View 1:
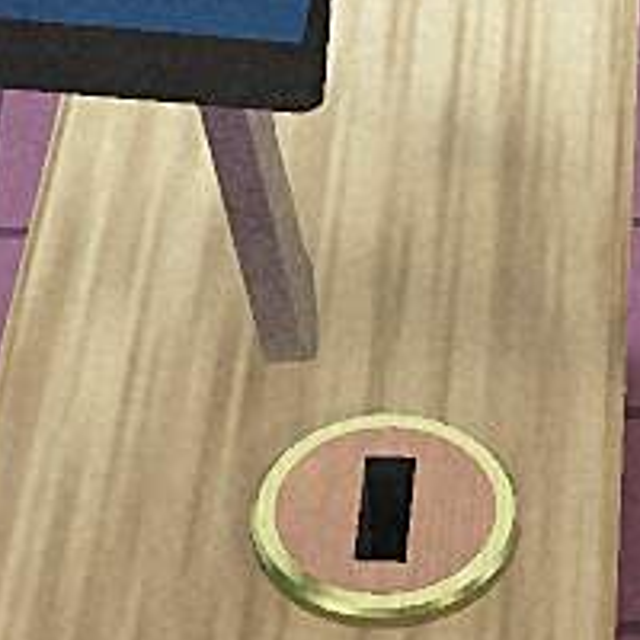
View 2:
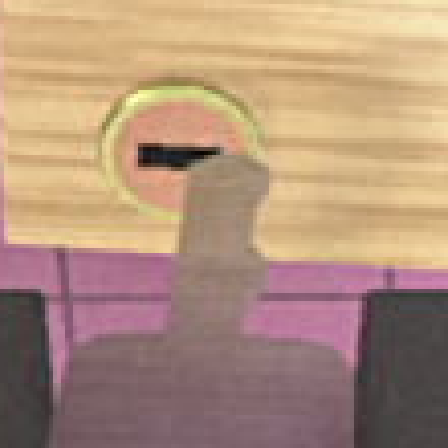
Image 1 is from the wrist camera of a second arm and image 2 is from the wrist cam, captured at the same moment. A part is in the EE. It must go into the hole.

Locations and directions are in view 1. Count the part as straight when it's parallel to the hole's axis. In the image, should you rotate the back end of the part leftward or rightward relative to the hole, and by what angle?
Rightward, 6.3°
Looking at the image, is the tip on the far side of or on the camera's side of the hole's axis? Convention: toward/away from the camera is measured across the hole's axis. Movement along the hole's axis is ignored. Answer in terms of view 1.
Far side
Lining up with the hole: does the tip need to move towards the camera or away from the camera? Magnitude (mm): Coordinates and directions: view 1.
Towards, 6 mm
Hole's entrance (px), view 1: [385, 508]
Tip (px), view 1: [297, 345]
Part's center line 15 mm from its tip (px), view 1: [255, 174]
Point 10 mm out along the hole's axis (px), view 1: [379, 400]
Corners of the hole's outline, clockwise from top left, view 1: [365, 455], [416, 457], [405, 563], [353, 561]
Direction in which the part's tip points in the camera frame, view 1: [0.09, 0.64, 0.76]
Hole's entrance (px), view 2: [179, 157]
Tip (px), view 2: [232, 164]
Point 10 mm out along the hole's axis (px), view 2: [174, 213]
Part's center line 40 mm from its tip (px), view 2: [206, 408]
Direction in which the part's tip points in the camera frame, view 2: [0.07, -0.58, 0.81]
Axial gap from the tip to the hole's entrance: 9 mm
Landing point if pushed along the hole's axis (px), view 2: [234, 114]
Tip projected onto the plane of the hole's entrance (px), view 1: [305, 442]
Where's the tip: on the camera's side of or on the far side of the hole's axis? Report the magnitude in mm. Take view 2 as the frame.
Camera's side, 6 mm
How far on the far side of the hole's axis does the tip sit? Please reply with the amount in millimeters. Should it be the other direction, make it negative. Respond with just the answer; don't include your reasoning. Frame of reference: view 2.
-6
